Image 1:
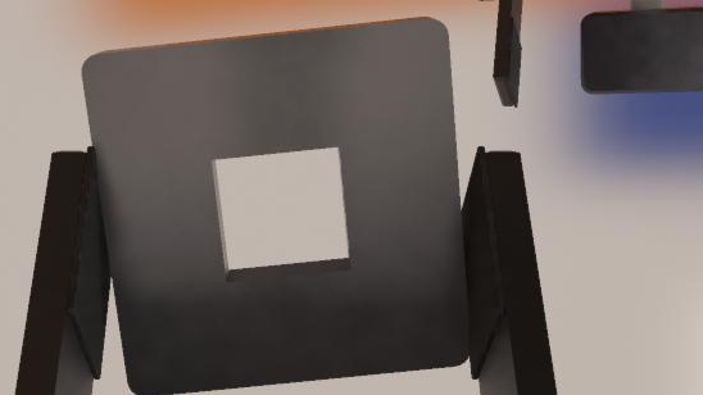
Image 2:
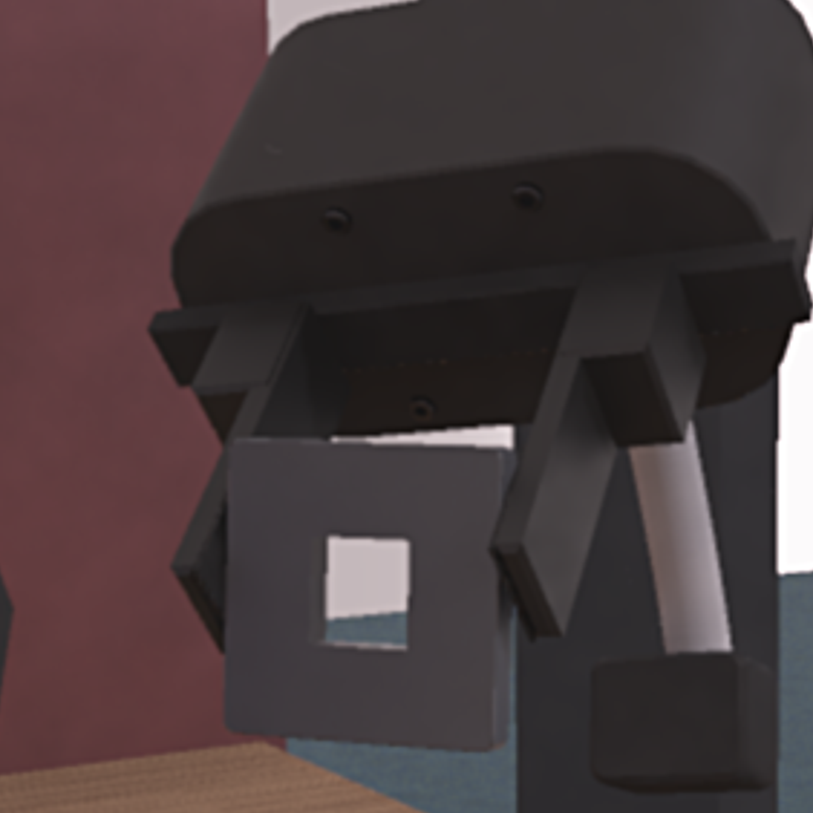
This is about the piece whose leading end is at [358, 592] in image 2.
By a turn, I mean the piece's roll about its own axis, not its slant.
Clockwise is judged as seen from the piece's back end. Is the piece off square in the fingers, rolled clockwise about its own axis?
no

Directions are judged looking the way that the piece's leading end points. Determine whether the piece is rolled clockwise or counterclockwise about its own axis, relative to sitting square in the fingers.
counterclockwise

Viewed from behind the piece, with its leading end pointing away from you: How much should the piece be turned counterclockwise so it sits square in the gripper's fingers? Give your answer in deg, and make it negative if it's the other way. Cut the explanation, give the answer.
-6

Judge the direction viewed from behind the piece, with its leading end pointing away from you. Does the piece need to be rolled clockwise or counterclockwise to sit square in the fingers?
clockwise

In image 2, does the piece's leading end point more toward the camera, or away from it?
toward
